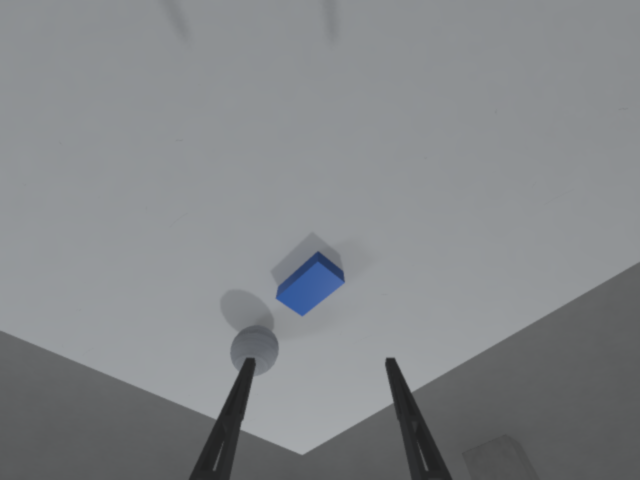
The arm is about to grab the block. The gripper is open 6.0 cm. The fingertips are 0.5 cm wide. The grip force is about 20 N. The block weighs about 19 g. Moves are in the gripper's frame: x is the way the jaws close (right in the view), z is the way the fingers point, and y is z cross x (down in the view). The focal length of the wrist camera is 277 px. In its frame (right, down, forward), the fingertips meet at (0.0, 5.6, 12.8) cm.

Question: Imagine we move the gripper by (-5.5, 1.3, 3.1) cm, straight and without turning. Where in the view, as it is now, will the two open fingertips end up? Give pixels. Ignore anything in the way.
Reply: (174, 329) and (277, 329)

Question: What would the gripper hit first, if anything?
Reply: Nothing

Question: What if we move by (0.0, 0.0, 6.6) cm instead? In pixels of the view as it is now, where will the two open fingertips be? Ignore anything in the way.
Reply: (275, 275) and (365, 275)

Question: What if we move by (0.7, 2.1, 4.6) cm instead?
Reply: (285, 319) and (378, 319)
